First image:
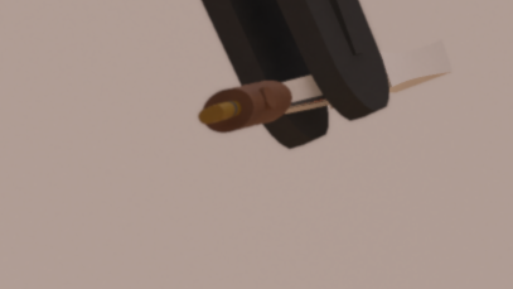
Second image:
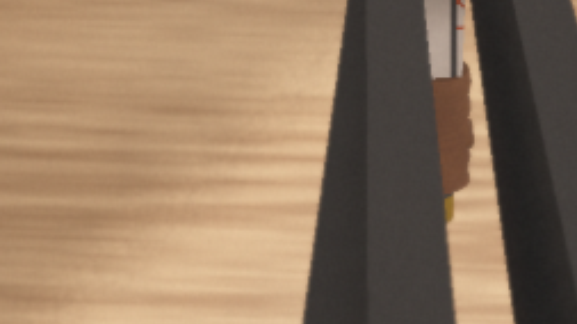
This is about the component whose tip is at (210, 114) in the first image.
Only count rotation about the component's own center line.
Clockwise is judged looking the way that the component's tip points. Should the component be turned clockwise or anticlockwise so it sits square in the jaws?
clockwise
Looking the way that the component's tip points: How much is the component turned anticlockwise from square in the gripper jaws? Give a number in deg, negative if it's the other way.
+5
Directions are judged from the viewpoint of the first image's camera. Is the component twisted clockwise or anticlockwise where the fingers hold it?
clockwise
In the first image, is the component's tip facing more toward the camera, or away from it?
toward
